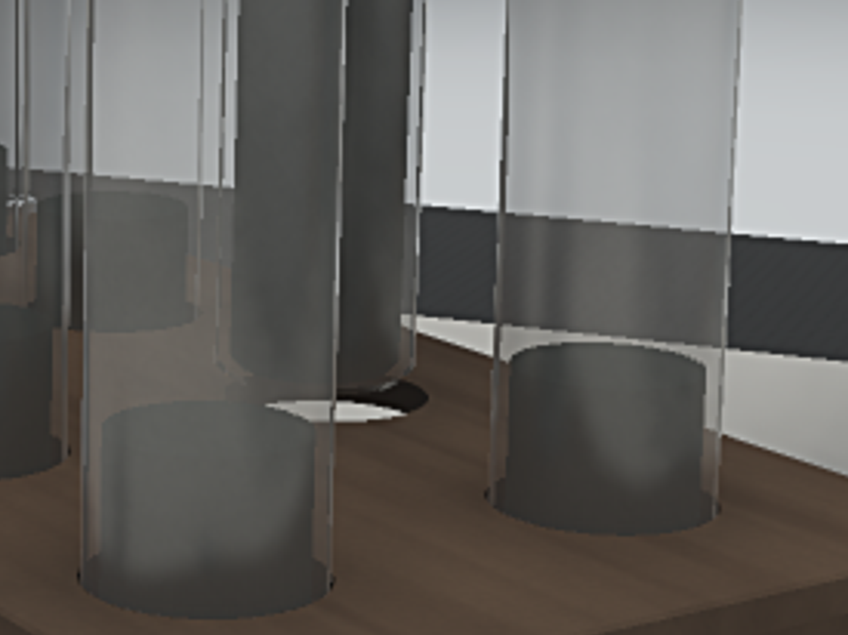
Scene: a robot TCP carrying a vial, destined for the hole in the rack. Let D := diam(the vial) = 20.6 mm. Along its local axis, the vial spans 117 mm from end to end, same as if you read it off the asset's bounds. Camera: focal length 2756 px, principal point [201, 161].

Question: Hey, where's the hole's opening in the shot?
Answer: [326, 394]
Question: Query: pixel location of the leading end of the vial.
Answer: [314, 371]
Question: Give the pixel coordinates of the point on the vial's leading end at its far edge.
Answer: [314, 347]
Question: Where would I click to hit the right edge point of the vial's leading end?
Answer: [403, 374]
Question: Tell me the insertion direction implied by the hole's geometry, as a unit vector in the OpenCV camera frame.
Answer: [-0.02, 0.98, 0.17]
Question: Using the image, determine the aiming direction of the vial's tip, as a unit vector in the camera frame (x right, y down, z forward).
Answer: [-0.02, 0.98, 0.19]
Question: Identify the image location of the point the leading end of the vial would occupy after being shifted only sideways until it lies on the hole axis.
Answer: [326, 370]
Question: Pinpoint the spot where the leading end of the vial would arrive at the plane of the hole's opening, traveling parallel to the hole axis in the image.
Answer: [313, 395]
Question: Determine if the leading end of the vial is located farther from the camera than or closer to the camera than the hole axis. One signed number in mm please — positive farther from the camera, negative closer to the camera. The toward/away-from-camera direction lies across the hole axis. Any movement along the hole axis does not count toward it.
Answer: -1
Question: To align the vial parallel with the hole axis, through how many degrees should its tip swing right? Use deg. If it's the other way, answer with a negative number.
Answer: 0
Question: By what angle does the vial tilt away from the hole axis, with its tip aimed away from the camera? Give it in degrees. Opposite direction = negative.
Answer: 1
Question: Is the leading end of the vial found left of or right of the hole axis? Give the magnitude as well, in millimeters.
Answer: Left, 1 mm
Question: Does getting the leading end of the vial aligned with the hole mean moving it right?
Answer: Yes
